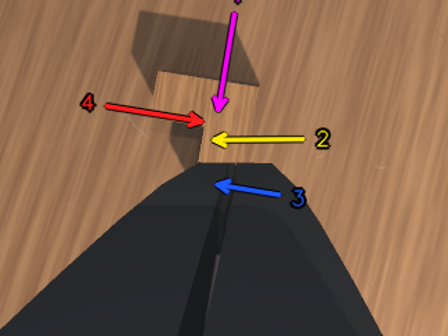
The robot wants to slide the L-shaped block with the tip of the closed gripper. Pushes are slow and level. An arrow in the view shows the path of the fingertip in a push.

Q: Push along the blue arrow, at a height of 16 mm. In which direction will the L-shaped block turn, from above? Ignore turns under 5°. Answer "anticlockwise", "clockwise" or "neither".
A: clockwise
